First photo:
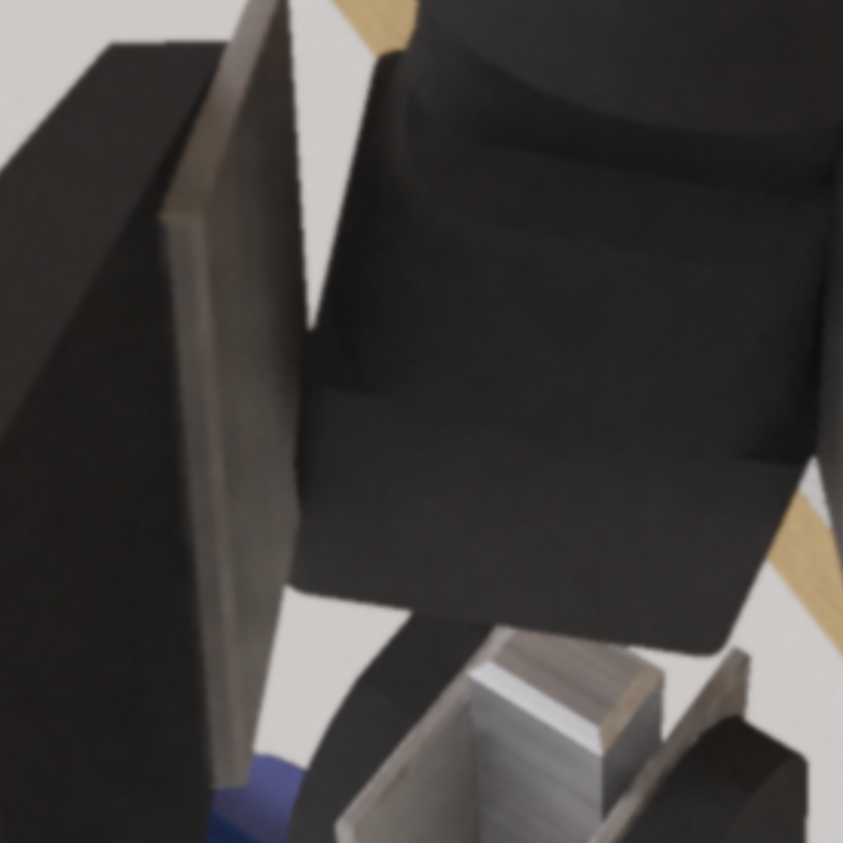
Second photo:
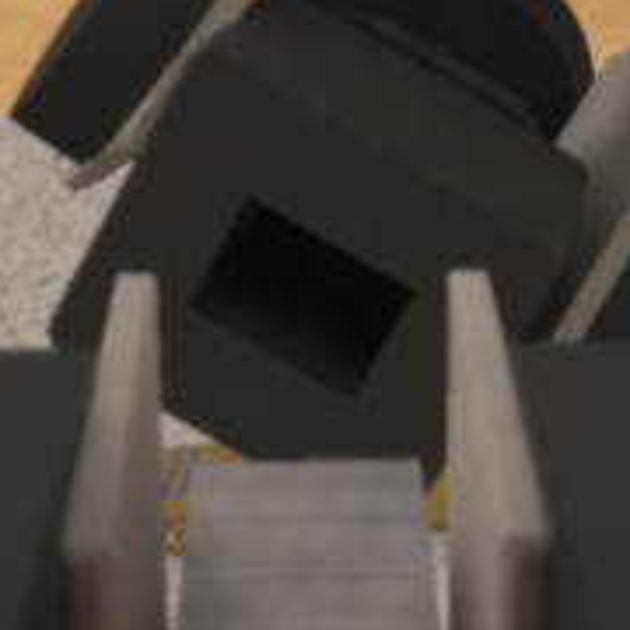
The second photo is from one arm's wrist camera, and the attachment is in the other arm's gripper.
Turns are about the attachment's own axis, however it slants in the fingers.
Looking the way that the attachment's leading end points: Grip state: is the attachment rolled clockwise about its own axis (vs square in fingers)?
Yes

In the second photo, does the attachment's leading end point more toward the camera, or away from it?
Toward

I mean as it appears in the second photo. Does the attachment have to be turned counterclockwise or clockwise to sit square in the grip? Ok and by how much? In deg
Clockwise, 8°
